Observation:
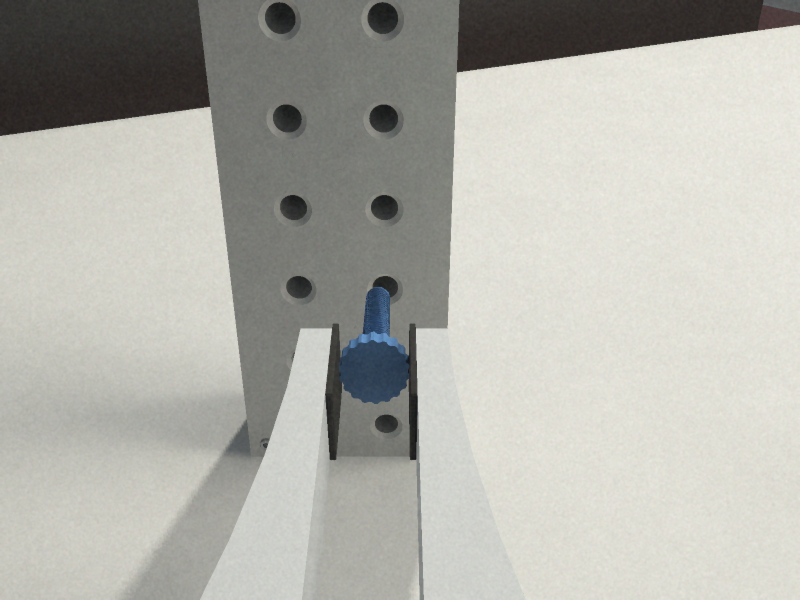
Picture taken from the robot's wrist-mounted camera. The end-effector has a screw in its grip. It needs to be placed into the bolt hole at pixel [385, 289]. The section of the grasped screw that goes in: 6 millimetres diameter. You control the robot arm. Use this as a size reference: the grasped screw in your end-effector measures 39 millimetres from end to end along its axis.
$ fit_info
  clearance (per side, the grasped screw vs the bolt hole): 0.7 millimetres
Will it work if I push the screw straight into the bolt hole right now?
No. Tilt the screw's back end 7.3° away from the viewer, pivoting on its tip. Shift the screw 1.8 mm to the right and 15.6 mm away from the viewer. Then guide it straight in.
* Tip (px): (378,297)
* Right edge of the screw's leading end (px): (389,298)
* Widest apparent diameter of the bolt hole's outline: 26 px
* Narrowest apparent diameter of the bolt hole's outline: 23 px
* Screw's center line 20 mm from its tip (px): (376,332)
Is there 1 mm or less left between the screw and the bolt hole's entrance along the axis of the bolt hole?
No
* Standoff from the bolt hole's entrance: 31.6 mm
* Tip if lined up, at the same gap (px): (383,351)
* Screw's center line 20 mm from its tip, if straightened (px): (376,342)
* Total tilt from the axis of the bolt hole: 7.3°
